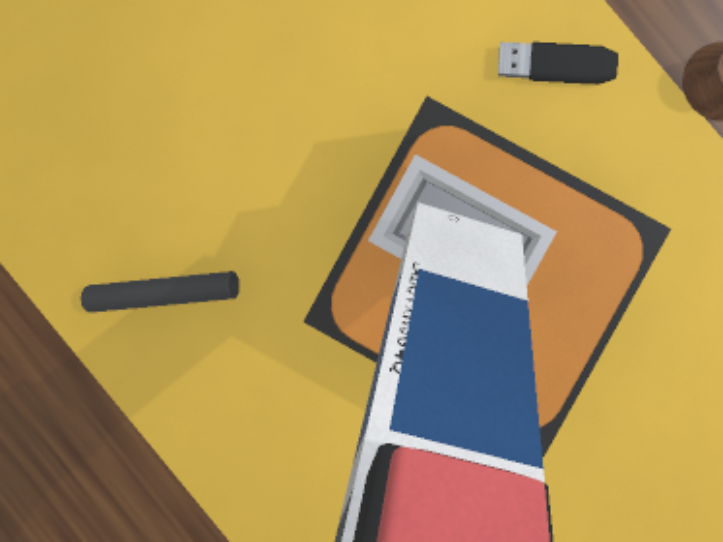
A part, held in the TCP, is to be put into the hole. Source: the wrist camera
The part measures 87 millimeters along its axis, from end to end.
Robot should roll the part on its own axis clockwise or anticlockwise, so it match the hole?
clockwise
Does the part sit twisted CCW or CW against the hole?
It sits twisted 9° CCW.
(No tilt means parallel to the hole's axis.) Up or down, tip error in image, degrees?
Up 31°
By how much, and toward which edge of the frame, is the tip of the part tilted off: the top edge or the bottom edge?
31° toward the top edge
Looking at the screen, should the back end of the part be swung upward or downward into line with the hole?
upward
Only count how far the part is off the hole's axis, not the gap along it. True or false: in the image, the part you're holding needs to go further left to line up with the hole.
True
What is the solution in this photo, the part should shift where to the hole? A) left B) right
A
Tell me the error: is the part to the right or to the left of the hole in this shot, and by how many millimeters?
To the right, 0.8 millimeters
